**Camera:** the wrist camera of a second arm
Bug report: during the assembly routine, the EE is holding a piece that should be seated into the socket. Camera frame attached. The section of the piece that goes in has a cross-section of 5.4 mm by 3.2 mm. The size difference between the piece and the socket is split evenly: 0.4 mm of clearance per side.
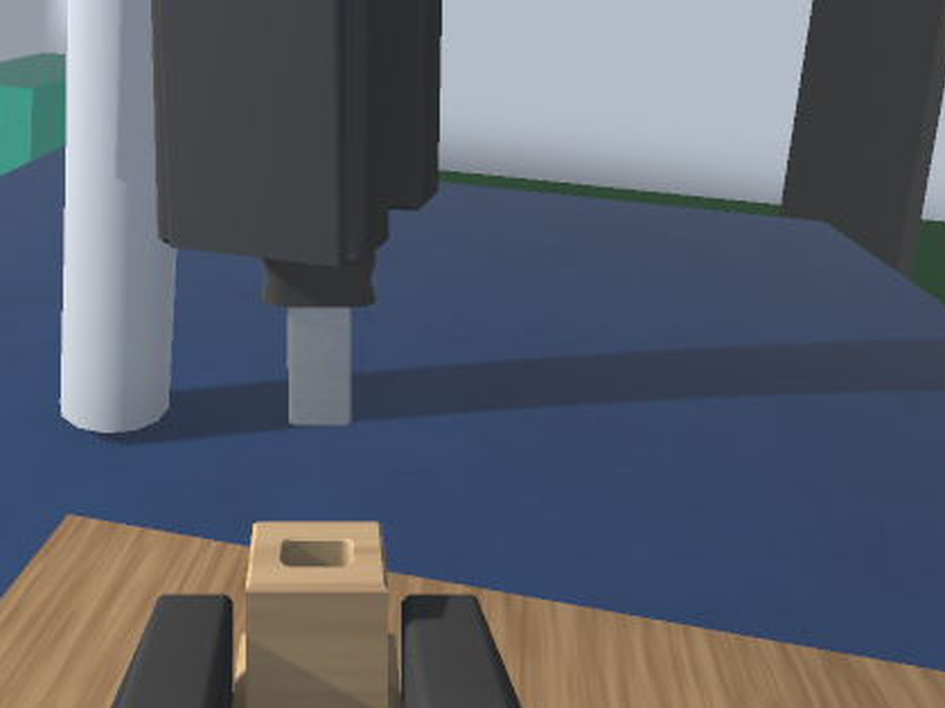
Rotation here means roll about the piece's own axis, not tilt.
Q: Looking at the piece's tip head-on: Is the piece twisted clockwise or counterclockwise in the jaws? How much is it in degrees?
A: 18° clockwise
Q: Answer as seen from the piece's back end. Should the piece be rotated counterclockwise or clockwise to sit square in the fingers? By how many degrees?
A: 18° clockwise
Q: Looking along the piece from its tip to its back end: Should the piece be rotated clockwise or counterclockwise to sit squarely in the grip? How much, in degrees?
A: 18° counterclockwise
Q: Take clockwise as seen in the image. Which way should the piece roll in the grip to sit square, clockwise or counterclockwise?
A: Clockwise
